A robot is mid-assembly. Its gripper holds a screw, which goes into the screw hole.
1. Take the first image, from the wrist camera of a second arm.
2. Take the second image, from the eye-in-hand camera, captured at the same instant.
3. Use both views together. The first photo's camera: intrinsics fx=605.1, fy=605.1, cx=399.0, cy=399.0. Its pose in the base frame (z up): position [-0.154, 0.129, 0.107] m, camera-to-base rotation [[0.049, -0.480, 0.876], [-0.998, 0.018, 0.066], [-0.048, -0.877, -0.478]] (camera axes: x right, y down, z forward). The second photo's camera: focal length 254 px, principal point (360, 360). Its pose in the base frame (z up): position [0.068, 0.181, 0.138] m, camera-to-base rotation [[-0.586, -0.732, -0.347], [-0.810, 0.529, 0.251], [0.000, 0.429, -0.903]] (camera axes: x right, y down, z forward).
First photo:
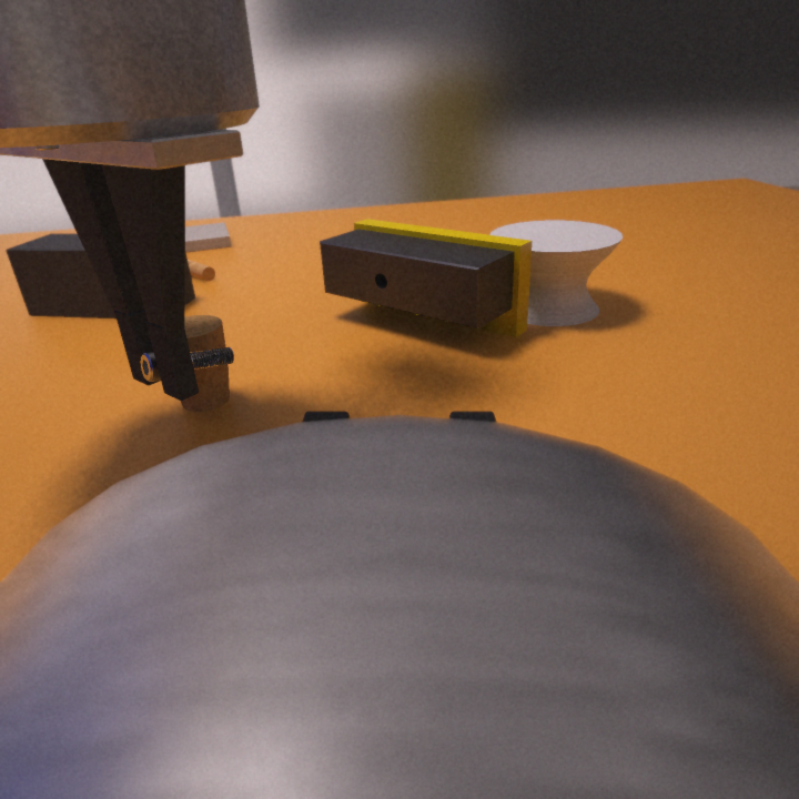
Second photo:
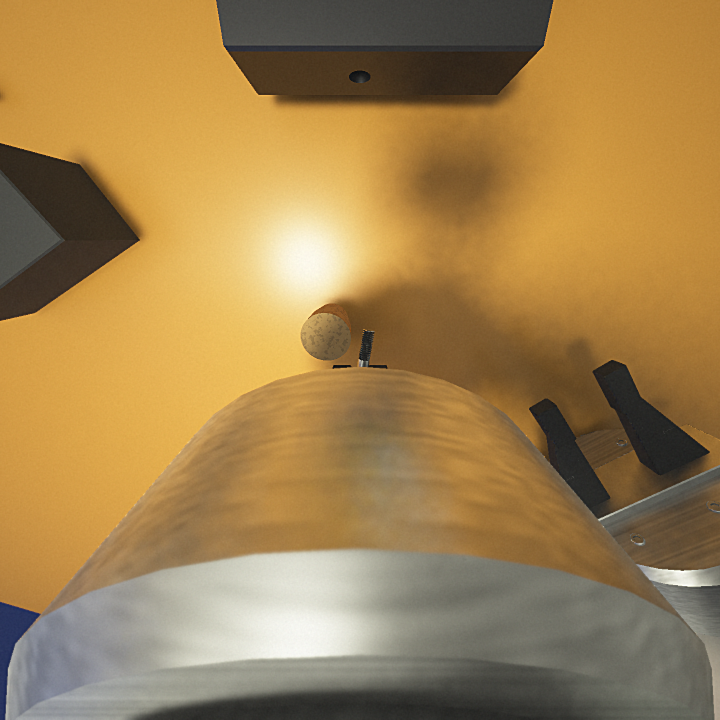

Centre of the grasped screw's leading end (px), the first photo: (230, 355)
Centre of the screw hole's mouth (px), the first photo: (381, 281)
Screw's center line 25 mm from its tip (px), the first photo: (158, 365)
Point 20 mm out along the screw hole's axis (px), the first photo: (350, 293)
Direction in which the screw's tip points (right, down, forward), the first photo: [0.74, -0.18, 0.65]
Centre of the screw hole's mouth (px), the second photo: (359, 77)
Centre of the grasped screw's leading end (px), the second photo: (369, 329)
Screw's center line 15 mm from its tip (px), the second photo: (364, 360)
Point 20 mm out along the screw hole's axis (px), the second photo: (359, 154)
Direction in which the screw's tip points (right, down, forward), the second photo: [0.16, -0.96, -0.25]
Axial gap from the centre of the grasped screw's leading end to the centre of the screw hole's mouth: 86 mm
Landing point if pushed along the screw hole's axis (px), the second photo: (373, 80)
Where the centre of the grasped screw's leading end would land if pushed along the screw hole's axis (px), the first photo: (389, 286)
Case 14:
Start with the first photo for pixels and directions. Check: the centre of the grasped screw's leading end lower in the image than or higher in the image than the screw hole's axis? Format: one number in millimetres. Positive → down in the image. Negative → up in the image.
4
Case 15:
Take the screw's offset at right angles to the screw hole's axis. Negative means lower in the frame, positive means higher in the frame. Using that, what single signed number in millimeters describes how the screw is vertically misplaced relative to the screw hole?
-4 mm
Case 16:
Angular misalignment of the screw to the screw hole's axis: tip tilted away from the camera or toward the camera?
Toward
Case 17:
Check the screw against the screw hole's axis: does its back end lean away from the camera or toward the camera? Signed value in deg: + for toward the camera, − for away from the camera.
-3.7
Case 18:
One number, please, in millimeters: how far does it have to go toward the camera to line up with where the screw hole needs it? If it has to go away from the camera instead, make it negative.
-3 mm
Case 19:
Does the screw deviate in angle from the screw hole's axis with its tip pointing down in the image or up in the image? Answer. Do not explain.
Down
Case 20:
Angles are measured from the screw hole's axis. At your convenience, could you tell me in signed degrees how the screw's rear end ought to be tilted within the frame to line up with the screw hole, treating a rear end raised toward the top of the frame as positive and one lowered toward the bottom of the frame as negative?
-13.8°
